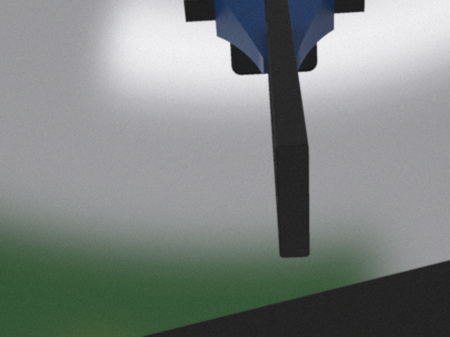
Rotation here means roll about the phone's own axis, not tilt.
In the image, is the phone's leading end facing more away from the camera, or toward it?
Toward

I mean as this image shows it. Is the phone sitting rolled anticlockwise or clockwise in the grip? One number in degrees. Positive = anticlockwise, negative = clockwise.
0

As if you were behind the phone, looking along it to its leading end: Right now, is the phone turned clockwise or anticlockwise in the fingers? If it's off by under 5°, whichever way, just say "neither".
neither
